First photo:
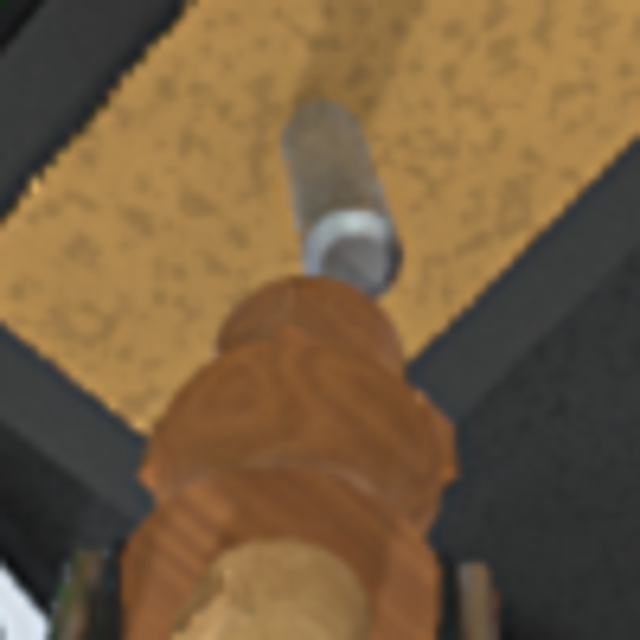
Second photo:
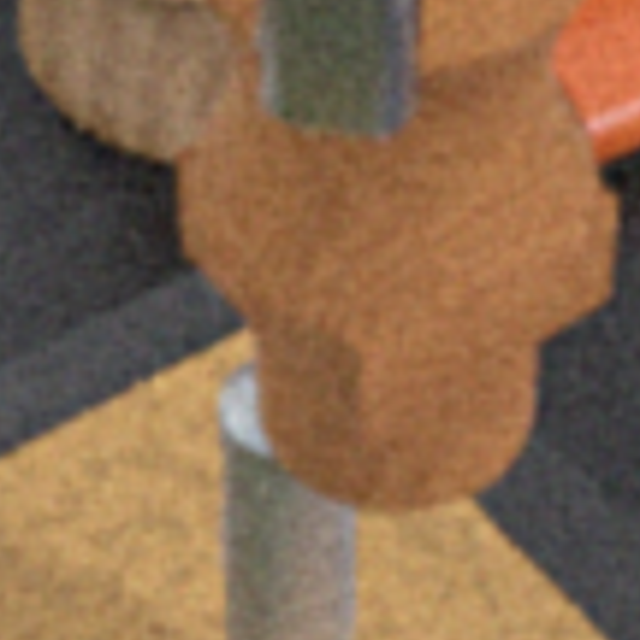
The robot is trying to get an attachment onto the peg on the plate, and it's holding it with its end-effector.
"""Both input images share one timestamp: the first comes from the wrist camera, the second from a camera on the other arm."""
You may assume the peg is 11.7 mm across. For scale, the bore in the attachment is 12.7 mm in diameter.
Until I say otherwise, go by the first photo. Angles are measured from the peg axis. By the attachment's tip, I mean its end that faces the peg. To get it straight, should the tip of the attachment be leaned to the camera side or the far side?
Lean it 1.5° to the camera side.

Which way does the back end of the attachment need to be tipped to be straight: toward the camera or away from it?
The back end needs to be tipped away from the camera.

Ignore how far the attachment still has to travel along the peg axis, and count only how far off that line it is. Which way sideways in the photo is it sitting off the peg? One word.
left

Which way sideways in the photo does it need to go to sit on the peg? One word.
right

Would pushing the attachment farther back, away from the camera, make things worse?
Yes

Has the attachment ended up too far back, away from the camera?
Yes
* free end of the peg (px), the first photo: (354, 265)
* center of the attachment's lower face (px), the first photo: (309, 367)
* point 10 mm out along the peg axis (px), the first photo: (361, 295)
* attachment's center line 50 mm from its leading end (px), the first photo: (284, 580)
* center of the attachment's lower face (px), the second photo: (392, 397)
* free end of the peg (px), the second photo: (289, 386)
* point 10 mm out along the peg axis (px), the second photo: (289, 306)
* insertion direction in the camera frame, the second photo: [0.05, 0.75, 0.66]
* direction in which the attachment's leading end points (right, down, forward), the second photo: [0.08, 0.68, 0.73]
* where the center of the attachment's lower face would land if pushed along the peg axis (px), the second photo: (390, 456)
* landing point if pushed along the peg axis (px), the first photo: (305, 343)

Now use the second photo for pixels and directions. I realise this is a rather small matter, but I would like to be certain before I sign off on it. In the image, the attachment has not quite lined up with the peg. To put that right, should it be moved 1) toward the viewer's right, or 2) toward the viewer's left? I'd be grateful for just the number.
2

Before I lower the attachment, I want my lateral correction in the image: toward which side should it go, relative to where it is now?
The left.
